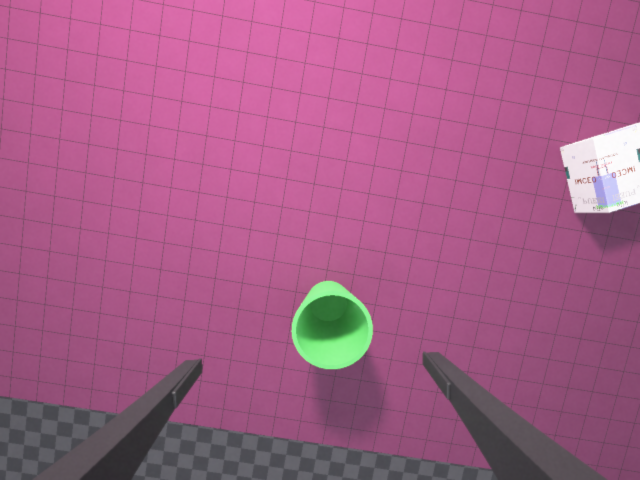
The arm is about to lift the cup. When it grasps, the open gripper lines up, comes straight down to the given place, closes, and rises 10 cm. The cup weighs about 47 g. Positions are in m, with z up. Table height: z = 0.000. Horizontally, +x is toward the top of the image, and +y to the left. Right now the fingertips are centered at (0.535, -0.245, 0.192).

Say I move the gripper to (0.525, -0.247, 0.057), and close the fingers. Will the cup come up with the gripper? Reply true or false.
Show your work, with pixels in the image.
Open fingertips: (265, 295) and (368, 292)
Their height above the table: 0.057 m
Way in: clear.
The fingers overlap it by 0.020 m from their tips.
They meet a corner or a slope.
That's too steep for friction to hold.
Answer: false
